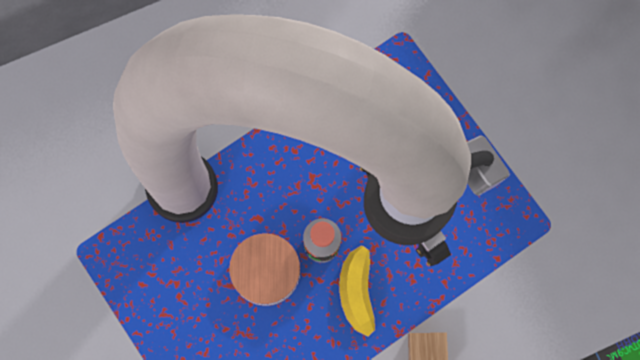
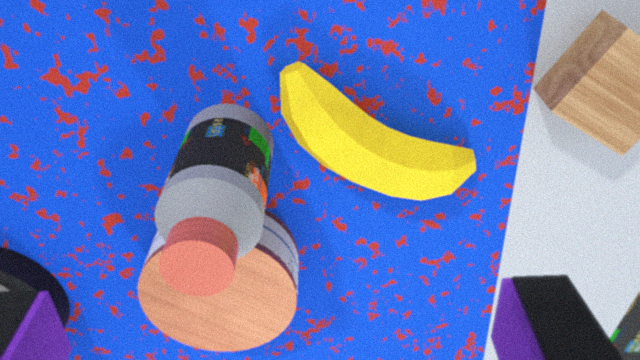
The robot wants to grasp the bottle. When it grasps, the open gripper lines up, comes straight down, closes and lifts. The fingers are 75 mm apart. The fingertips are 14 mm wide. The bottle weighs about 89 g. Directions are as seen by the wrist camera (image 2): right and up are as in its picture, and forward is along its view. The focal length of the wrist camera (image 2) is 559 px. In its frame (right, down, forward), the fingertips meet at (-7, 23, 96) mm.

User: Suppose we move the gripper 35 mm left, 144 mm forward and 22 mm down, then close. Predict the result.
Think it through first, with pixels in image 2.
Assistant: Open fingertips: (134, 286) and (307, 281)
Their height above the table: 74 mm
Way in: clear.
Between the pads: nothing. They close 3 mm to the side of it.
Answer: The fingers miss it, and close on air.
